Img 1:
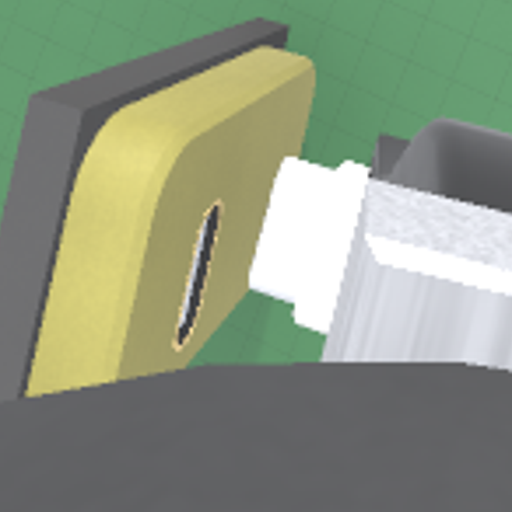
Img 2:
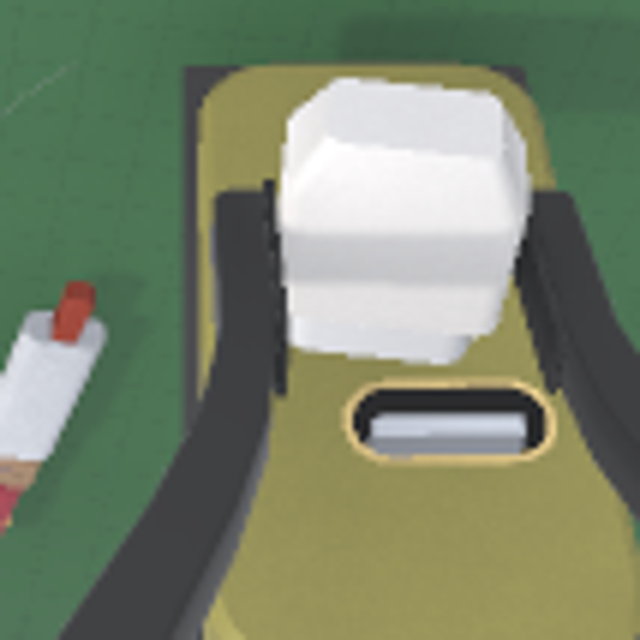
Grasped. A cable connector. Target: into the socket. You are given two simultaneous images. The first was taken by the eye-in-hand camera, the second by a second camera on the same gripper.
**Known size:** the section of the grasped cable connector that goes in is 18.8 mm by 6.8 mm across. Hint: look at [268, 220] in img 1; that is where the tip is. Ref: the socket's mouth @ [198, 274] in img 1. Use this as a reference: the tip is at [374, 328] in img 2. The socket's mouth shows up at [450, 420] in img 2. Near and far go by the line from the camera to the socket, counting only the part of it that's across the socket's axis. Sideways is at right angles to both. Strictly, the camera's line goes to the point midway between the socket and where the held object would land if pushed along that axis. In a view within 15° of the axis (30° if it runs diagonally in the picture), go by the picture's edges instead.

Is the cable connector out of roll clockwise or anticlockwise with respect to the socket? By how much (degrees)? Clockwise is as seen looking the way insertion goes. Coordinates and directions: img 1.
clockwise, 7.2°
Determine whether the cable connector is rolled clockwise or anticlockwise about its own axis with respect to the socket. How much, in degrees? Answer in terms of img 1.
clockwise, 7.2°
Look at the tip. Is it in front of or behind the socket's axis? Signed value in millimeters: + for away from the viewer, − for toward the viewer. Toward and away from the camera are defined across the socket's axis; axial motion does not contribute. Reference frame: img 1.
2.7
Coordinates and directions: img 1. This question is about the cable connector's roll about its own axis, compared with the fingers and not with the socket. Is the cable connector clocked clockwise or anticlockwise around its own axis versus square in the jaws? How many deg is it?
clockwise, 8.0°
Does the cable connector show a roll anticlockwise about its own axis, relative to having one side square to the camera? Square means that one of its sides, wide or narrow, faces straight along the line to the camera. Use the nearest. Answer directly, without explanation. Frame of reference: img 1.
yes
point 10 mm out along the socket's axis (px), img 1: [266, 296]
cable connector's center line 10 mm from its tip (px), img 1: [334, 243]
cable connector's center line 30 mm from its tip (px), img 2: [413, 125]
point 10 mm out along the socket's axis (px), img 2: [463, 364]
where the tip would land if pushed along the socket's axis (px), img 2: [368, 366]
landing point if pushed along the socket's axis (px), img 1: [226, 207]
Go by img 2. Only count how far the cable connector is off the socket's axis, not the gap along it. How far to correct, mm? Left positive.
-8.9 mm
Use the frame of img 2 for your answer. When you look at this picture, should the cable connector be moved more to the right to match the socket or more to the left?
right
